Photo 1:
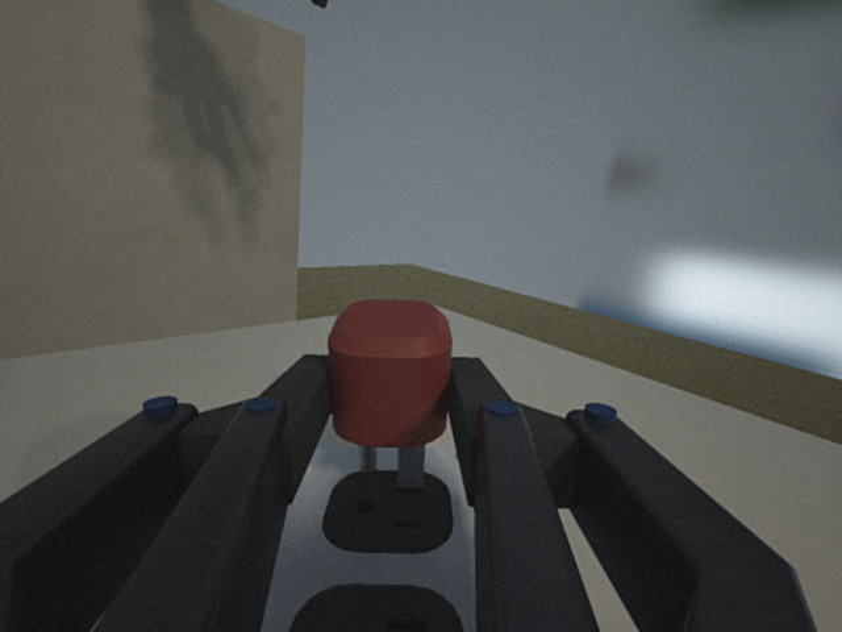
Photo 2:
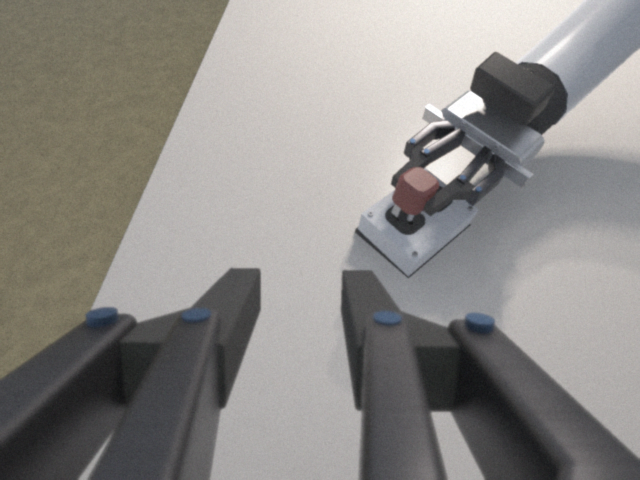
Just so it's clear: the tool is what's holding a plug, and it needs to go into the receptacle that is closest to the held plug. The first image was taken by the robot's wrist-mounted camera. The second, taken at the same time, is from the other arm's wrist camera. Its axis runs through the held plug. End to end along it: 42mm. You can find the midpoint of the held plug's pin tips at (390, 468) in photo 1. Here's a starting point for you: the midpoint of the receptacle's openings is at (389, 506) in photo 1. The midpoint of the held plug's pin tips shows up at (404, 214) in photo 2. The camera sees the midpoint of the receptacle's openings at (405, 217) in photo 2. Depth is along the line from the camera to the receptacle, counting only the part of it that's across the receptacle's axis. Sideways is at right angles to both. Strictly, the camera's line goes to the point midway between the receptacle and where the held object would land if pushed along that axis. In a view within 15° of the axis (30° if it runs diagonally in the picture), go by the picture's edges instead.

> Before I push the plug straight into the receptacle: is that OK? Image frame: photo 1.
Not yet. Swing the plug's back end 6° farther from the camera, pivoting on its tip. Shift the plug 0.42 cm closer to the camera. Then push it straight in.
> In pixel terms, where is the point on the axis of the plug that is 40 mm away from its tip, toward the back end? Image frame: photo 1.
(391, 325)
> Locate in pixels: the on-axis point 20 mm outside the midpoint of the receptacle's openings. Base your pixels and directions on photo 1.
(389, 436)
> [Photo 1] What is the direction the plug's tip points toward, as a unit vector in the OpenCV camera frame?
[-0.03, 0.92, 0.38]
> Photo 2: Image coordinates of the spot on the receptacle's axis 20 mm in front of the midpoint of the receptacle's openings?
(410, 203)
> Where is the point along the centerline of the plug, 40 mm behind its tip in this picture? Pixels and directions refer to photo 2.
(419, 181)
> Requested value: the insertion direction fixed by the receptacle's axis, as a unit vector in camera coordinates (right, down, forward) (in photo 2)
[-0.05, 0.53, 0.85]
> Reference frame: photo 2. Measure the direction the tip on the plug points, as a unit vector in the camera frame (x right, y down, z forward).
[-0.12, 0.59, 0.80]
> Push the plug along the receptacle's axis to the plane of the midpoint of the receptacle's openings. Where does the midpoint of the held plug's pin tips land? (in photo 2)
(401, 220)
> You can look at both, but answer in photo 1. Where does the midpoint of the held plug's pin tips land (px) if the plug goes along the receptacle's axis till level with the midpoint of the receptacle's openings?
(390, 494)
